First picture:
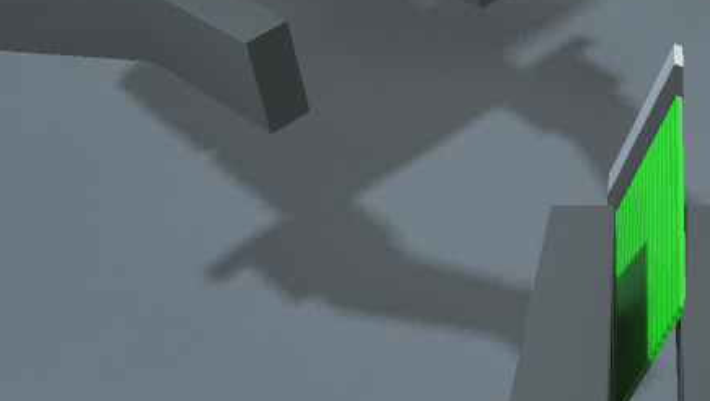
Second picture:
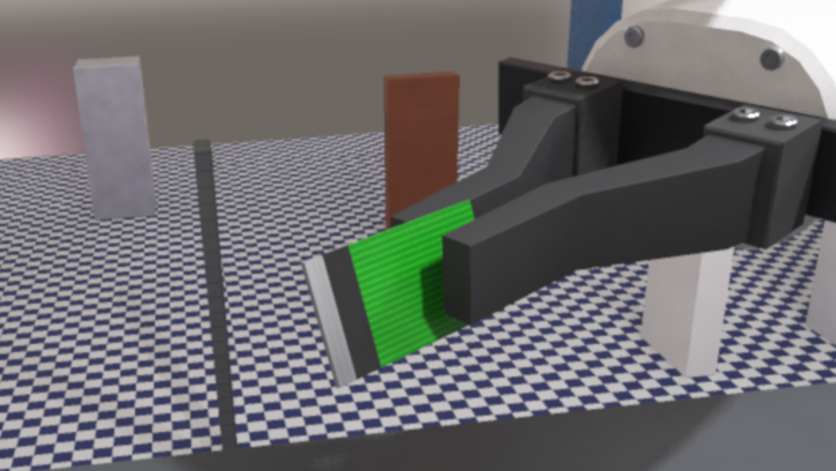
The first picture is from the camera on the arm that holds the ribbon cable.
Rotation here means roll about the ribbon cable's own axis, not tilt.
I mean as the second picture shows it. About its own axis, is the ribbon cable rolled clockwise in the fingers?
no
